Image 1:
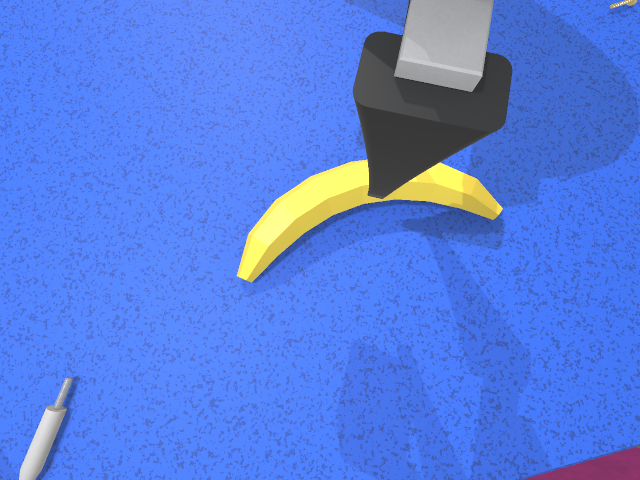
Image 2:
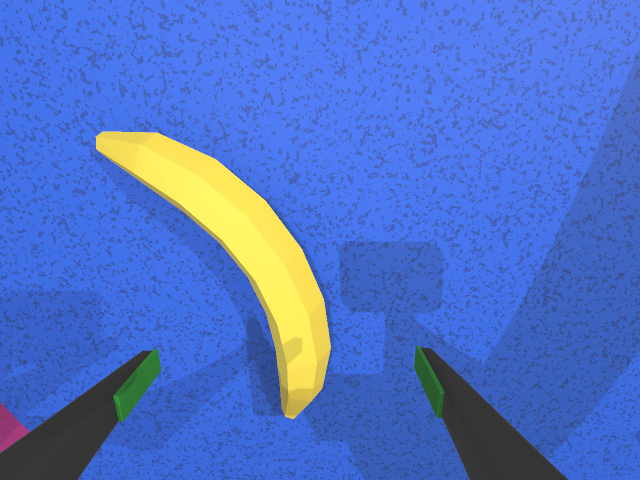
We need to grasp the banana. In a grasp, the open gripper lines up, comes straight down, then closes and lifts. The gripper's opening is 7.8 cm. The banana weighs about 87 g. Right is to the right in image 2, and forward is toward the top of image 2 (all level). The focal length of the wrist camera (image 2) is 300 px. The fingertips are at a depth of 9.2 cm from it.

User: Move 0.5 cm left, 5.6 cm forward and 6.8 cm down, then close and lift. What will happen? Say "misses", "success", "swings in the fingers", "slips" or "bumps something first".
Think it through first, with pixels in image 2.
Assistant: Open fingertips: (206, 165) and (370, 164)
Their height above the table: 0.6 cm
Way in: a finger hits the banana at (189, 175).
Answer: bumps something first

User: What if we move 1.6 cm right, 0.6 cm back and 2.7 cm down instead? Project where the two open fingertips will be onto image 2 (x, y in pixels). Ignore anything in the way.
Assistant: (238, 328) and (432, 326)

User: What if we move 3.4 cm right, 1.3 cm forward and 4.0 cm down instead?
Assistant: (283, 271) and (467, 270)

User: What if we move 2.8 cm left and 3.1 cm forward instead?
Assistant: (43, 262) and (323, 259)

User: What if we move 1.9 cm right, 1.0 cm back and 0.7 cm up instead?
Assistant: (218, 401) and (483, 398)
